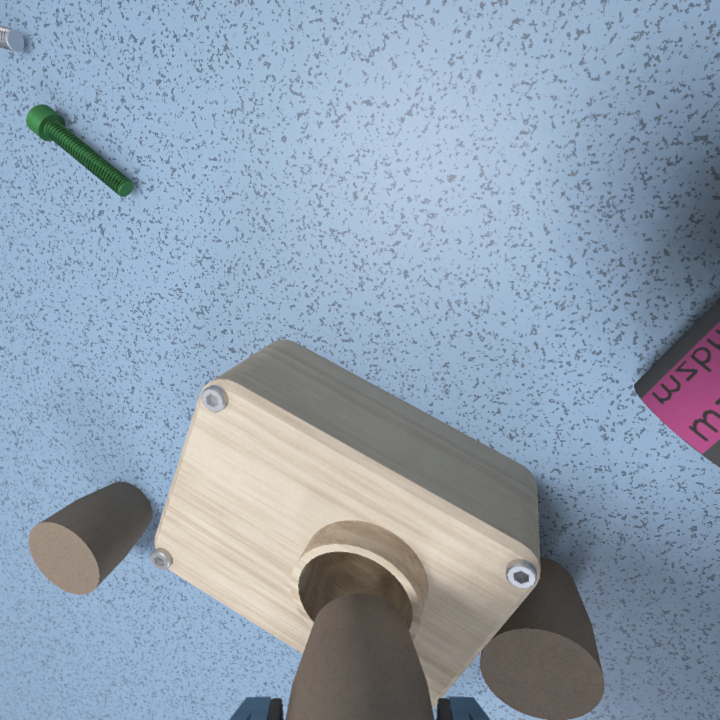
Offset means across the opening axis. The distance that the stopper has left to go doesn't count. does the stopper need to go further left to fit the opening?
yes
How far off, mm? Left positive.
-4.0 mm
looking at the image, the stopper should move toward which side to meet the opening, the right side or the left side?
the left side
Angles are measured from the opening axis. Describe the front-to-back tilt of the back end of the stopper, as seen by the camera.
Leaning toward the camera
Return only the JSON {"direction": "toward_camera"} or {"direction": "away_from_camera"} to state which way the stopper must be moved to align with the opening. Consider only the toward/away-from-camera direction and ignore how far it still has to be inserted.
{"direction": "toward_camera"}
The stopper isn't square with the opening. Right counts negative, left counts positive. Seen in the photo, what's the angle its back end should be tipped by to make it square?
16°
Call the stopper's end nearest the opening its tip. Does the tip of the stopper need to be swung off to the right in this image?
Yes.
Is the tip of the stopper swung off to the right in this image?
No.
